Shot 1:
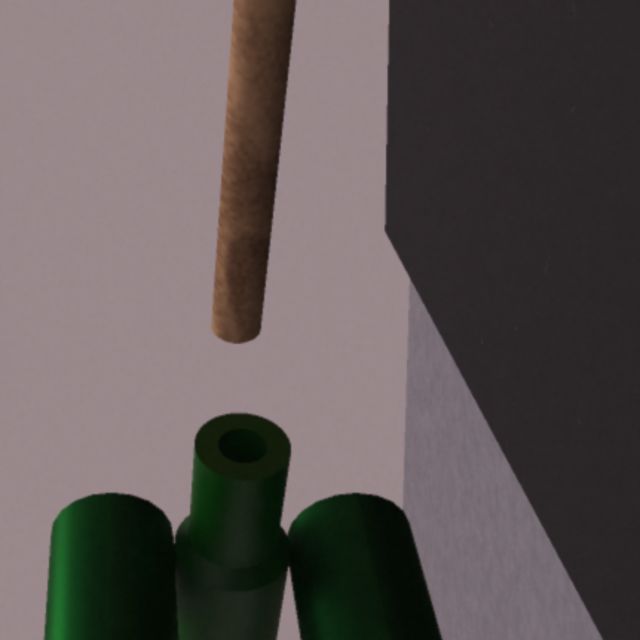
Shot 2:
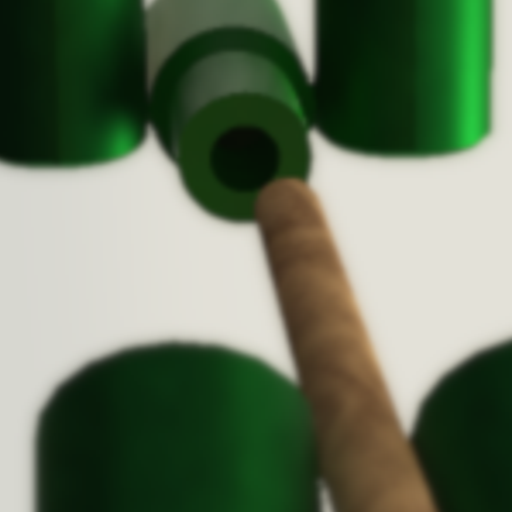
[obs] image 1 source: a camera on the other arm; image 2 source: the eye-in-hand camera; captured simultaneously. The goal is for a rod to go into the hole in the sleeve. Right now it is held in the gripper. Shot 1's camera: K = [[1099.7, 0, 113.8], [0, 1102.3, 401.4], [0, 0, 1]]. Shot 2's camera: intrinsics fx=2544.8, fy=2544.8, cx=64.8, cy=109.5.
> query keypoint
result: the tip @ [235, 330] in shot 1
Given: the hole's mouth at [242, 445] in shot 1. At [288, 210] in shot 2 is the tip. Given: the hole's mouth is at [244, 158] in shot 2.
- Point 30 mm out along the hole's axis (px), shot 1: [270, 179]
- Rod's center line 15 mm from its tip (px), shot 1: [248, 184]
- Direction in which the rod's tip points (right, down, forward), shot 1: [0.01, 0.74, 0.67]
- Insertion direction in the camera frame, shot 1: [0.00, 0.74, 0.67]
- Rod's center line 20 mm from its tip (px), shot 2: [317, 306]
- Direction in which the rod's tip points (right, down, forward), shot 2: [0.00, -0.23, 0.97]
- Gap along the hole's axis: 15 mm
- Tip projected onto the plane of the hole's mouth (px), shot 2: [270, 151]
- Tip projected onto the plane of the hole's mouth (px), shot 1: [224, 448]
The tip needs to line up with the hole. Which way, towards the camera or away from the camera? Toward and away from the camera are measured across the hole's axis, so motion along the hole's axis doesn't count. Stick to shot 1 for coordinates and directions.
Away
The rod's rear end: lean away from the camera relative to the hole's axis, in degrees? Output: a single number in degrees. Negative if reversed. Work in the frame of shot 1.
0
